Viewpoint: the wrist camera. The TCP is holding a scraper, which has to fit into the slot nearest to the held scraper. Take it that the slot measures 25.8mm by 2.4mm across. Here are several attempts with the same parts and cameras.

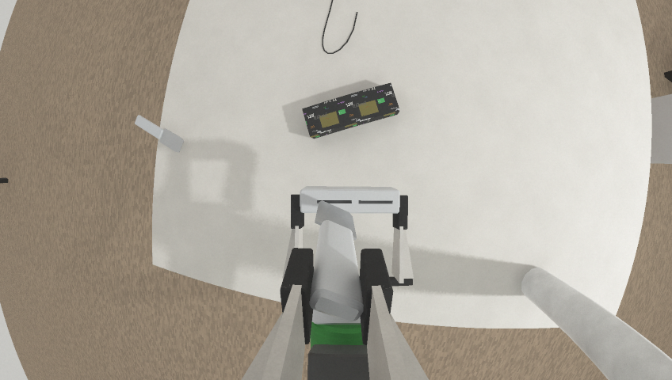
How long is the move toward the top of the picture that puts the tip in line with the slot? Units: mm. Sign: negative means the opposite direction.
2.1
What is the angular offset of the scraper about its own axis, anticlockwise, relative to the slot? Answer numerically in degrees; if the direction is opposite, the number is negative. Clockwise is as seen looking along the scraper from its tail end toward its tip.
-24
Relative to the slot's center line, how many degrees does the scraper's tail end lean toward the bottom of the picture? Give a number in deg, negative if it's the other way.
8
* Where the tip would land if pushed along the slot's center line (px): (335, 204)

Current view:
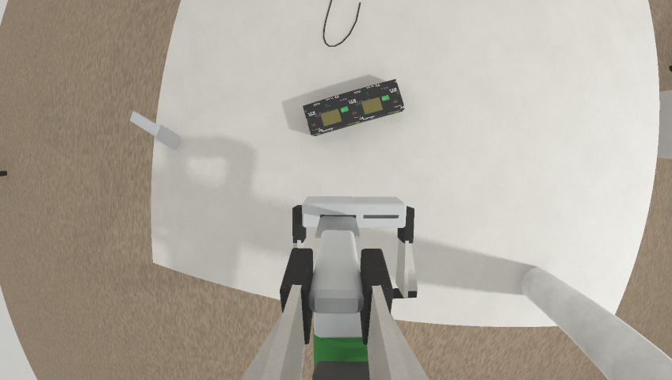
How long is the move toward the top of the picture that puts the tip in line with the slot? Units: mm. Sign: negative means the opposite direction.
0.2
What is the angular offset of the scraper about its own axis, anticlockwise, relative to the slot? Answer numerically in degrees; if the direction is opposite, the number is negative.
0
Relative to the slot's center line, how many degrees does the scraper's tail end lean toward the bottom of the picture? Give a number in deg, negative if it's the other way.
0
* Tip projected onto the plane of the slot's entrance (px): (337, 216)
